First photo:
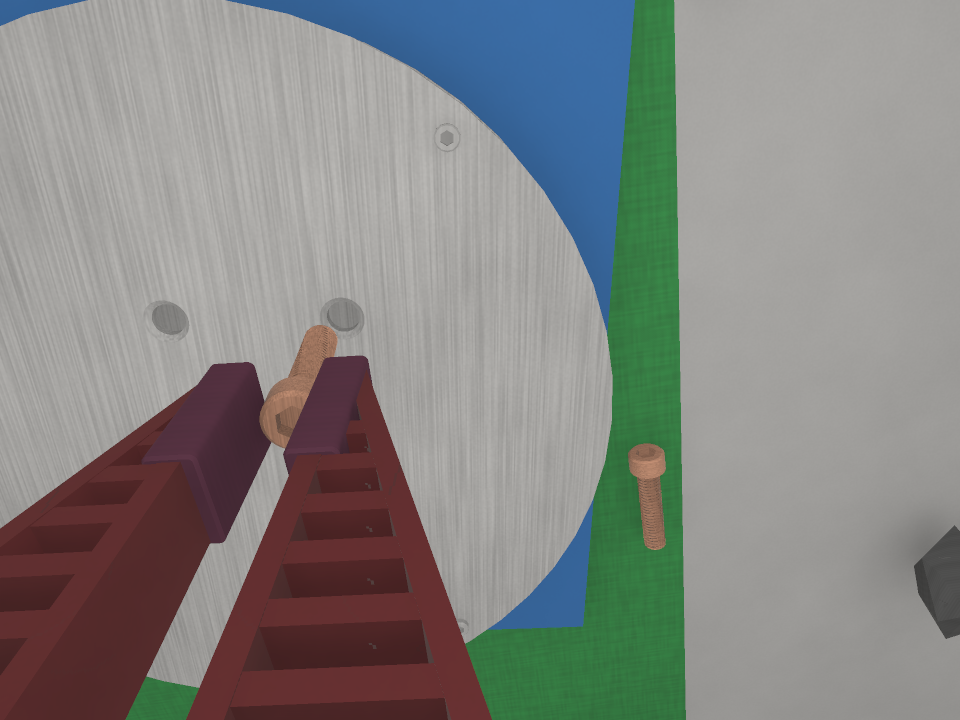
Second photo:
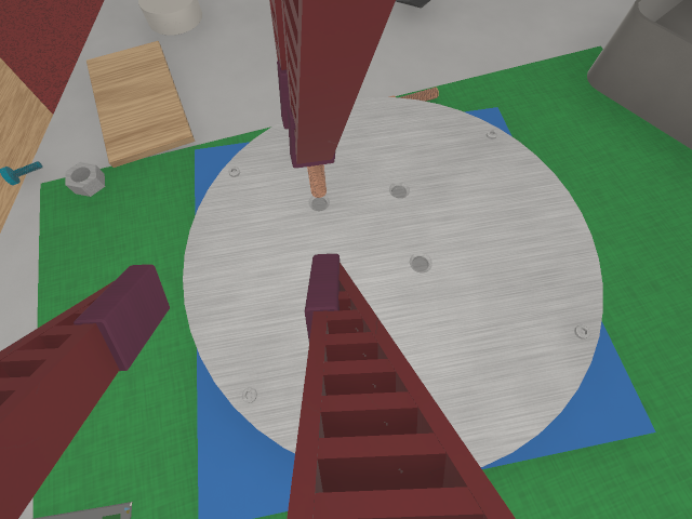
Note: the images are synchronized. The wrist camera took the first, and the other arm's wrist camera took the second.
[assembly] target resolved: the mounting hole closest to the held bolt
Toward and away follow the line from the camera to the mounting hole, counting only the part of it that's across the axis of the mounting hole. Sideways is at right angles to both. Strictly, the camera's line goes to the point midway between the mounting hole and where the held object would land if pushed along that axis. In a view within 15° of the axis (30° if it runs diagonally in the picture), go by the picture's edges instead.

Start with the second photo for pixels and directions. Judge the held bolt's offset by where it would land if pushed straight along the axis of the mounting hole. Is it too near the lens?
Yes
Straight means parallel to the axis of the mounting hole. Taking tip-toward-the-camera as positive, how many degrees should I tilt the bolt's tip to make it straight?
-4 degrees
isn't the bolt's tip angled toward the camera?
yes
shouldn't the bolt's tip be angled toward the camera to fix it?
no
